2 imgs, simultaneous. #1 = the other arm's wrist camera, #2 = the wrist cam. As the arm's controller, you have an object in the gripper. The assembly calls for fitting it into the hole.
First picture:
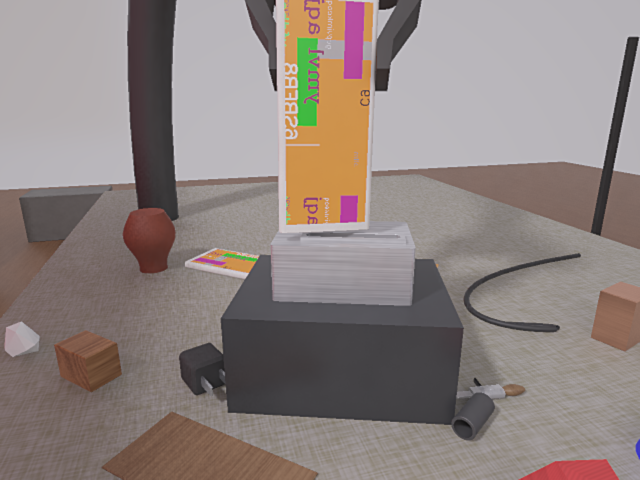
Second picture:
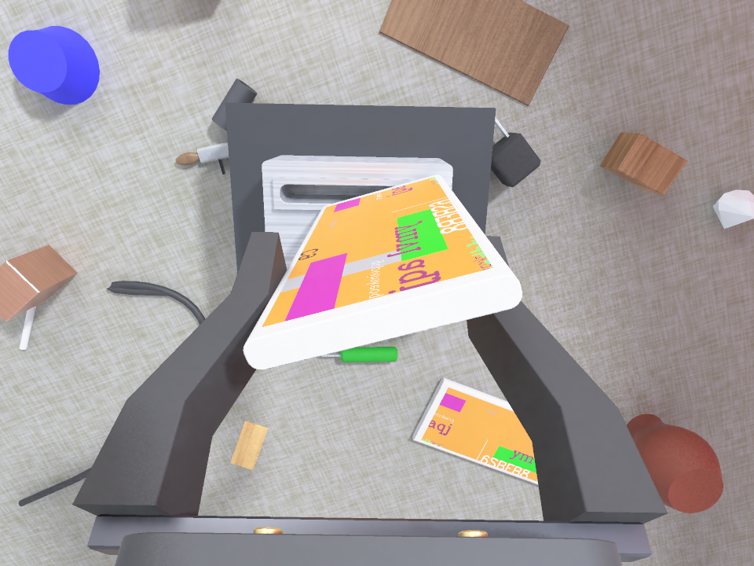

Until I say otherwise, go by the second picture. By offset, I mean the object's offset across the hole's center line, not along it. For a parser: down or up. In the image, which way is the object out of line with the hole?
down
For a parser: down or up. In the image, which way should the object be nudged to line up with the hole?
up
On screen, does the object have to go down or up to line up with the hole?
Up
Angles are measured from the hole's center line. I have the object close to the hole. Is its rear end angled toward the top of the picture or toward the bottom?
Bottom
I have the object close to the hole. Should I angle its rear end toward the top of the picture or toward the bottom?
Top
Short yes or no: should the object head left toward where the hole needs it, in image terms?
Yes
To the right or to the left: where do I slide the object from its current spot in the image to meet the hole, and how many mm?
To the left, 17.3 mm
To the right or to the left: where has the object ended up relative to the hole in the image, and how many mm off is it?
To the right, 17.3 mm
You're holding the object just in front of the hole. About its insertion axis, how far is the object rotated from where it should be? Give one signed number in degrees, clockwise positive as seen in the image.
-17°
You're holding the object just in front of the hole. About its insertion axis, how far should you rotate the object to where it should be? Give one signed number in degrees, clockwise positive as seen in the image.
+17°
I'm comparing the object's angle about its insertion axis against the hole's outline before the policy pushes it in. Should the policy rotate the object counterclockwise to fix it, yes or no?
No.
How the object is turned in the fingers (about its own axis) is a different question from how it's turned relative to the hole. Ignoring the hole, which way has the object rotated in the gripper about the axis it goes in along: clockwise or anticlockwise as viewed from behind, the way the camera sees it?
anticlockwise
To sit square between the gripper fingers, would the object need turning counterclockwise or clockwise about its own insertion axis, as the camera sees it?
Clockwise
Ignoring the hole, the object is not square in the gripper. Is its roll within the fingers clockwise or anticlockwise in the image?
Anticlockwise
